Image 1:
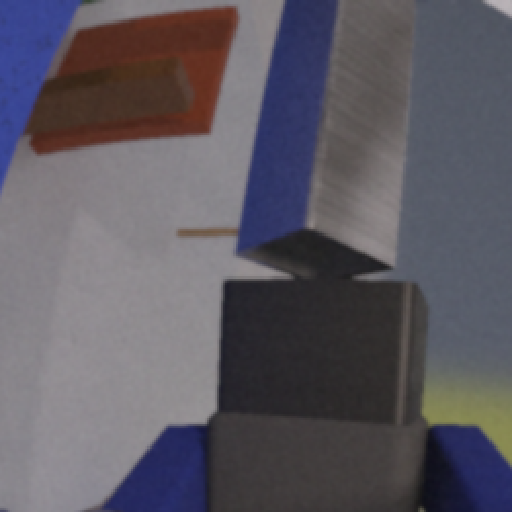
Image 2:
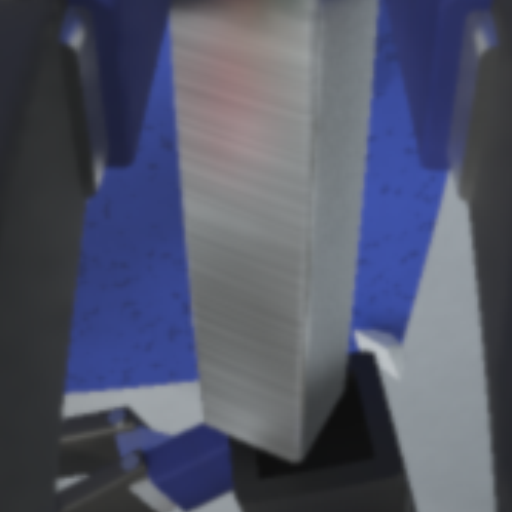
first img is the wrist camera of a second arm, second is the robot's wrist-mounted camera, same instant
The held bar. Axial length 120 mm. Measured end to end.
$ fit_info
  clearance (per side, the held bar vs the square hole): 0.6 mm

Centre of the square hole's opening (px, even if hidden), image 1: (335, 293)
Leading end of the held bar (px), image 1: (313, 260)
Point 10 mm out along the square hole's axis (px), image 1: (339, 238)
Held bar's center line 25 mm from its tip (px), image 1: (329, 137)
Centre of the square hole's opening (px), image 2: (308, 423)
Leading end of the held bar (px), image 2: (274, 403)
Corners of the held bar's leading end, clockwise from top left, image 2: (252, 348), (346, 384), (299, 464), (200, 421)
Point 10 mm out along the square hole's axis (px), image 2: (301, 395)
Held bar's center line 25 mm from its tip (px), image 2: (275, 322)
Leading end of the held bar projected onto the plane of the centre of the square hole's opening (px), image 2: (278, 416)
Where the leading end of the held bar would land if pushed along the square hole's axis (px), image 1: (311, 288)

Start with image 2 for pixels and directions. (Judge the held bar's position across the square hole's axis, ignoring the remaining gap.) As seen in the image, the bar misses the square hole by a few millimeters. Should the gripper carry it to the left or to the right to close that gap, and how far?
To the right, 5.1 mm

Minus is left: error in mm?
-5.1 mm

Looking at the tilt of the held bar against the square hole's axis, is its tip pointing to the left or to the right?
Left

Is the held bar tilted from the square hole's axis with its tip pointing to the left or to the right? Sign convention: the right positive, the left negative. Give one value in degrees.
-9.2

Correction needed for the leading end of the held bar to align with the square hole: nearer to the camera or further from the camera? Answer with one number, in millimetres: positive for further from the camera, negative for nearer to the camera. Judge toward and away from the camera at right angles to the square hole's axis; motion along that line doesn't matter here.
-3.4

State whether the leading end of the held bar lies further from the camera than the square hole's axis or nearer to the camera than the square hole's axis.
Further

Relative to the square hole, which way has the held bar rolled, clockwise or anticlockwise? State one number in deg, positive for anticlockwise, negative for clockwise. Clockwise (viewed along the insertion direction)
-33.5

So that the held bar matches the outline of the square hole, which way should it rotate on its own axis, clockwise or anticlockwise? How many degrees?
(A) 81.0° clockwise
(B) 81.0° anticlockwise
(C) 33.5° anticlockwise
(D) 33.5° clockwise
C

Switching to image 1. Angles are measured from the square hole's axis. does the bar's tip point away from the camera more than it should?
no

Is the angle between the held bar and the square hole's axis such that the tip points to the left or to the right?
Left
